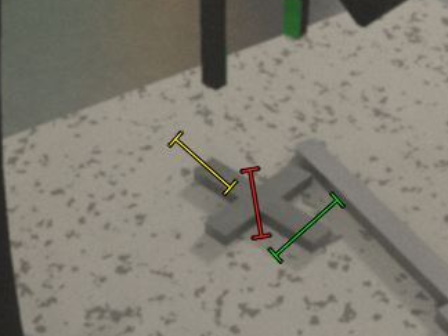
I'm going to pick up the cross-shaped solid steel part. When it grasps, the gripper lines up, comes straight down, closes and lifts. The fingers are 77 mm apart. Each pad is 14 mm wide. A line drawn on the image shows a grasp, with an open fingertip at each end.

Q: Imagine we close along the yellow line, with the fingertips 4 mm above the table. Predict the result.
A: A finger hits the cross-shaped solid steel part on the way in.
